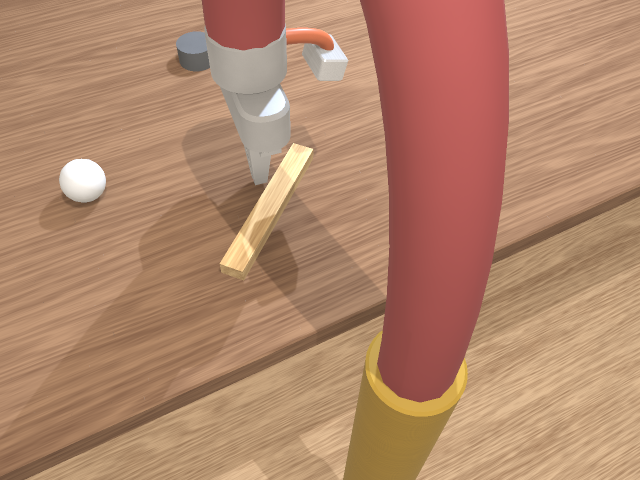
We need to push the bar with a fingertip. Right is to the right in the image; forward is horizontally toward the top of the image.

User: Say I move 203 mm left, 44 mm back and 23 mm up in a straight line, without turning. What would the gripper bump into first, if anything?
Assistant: The ball
